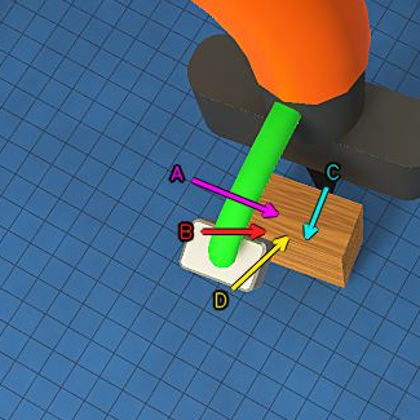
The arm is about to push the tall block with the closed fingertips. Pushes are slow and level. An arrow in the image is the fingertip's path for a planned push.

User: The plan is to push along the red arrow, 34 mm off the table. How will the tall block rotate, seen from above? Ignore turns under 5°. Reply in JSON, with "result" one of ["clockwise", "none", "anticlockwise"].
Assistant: {"result": "none"}
